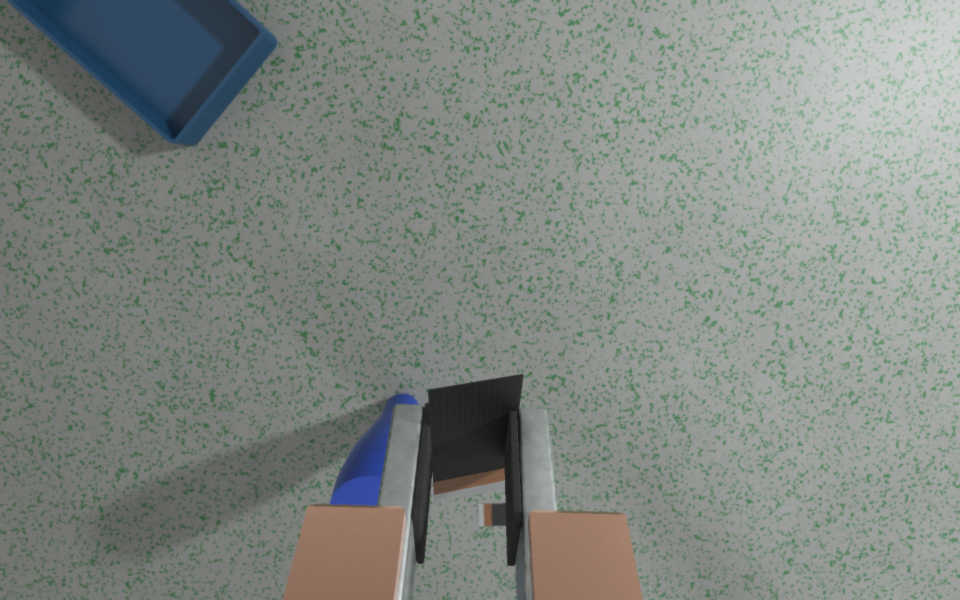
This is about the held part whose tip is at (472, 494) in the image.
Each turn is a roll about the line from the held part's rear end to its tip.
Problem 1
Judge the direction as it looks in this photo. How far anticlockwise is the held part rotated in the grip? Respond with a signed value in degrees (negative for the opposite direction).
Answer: 14.0
